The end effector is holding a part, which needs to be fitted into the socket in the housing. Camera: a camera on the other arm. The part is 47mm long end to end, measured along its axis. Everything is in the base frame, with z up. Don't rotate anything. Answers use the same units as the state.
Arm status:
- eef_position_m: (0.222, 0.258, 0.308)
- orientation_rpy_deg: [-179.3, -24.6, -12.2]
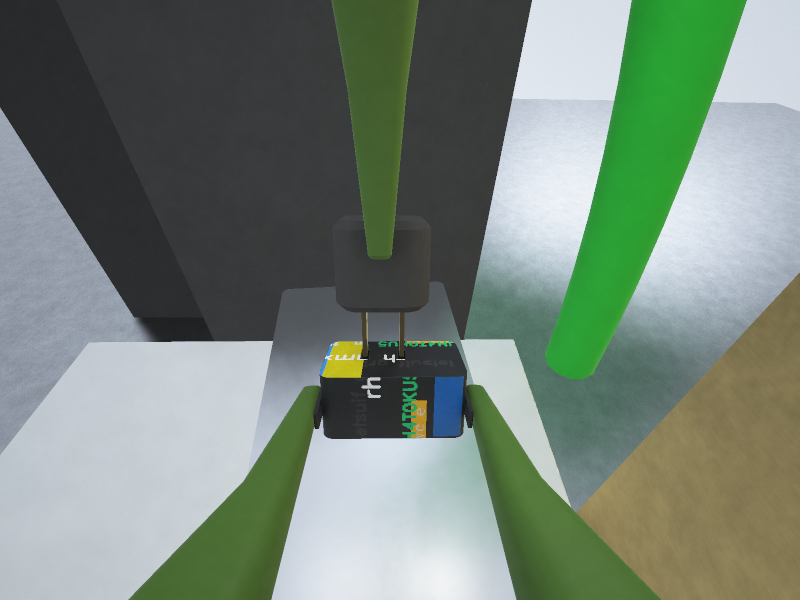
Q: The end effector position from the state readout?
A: (0.222, 0.258, 0.308)
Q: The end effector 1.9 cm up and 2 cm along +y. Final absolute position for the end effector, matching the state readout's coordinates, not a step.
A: (0.222, 0.278, 0.327)
